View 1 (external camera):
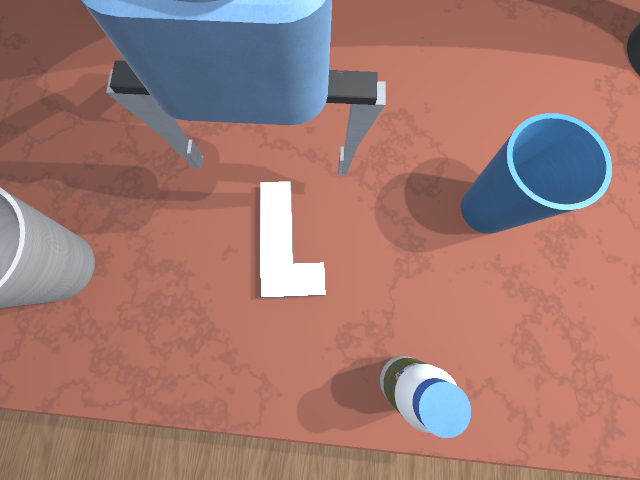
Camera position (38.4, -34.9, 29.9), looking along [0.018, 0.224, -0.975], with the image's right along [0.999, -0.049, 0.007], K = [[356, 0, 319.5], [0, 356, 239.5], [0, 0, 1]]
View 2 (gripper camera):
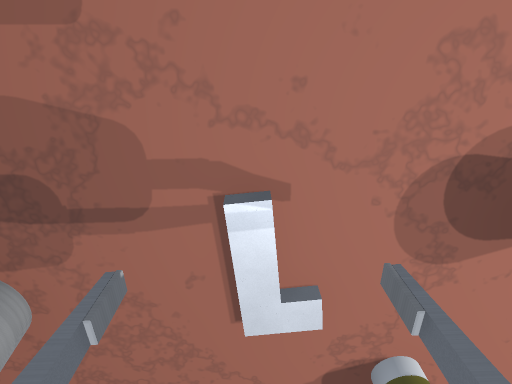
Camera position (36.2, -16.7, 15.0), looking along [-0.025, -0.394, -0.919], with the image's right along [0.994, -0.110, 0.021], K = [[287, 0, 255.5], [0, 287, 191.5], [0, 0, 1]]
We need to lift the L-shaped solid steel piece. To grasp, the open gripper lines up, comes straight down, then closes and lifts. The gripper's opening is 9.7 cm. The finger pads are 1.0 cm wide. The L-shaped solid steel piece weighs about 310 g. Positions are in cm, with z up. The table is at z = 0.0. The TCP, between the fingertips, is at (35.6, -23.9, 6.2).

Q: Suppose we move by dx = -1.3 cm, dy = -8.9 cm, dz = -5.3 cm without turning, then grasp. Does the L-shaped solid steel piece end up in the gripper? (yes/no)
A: no

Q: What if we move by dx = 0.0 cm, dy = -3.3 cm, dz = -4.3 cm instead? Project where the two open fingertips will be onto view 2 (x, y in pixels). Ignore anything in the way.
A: (173, 274) and (345, 269)

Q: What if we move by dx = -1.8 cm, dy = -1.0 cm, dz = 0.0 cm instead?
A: (87, 305) and (334, 298)

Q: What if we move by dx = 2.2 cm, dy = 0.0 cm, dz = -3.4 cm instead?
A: (197, 228) and (396, 223)

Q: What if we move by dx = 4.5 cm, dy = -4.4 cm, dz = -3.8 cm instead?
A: (256, 288) and (429, 283)

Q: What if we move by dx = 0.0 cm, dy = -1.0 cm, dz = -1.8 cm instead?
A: (148, 270) and (363, 265)

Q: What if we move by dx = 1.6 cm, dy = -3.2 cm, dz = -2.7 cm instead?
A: (195, 289) and (386, 284)
